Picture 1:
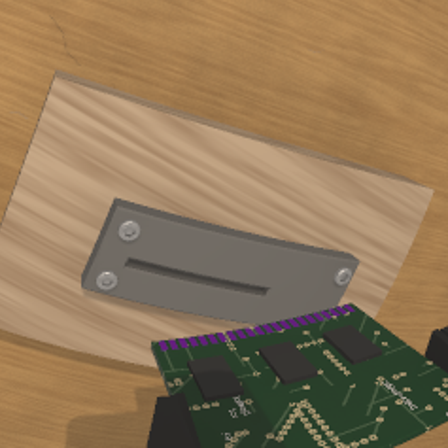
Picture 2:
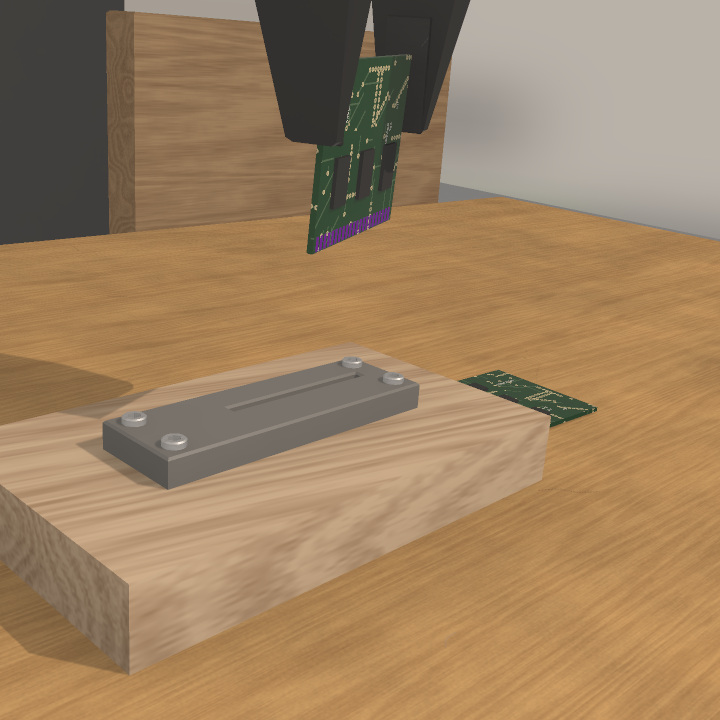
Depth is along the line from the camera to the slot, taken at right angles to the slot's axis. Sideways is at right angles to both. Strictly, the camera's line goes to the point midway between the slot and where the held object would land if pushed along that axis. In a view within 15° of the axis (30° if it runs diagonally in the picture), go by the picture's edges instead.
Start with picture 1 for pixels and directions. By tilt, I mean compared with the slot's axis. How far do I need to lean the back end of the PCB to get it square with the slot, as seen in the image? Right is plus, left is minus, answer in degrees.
-4°

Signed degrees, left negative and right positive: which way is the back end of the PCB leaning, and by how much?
+4°

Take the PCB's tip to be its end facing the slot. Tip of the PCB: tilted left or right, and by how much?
Left by 4°

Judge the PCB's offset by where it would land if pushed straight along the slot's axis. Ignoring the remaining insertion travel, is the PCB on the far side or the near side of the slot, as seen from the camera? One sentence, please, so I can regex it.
It is on the near side.

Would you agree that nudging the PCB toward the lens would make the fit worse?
Yes

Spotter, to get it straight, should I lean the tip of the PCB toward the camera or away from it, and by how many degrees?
Toward the camera, 2°

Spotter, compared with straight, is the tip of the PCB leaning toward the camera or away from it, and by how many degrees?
Away from the camera, 2°

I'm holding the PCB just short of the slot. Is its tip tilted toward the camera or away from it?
Away from the camera.

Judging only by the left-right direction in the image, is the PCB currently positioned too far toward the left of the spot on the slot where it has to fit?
No

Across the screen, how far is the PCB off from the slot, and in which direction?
6 mm to the right

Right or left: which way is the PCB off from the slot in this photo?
It's off to the right.

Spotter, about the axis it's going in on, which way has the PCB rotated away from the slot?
Counterclockwise

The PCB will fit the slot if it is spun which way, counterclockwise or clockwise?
clockwise

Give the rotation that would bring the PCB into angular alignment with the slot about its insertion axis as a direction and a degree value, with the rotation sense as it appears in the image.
clockwise 20 deg
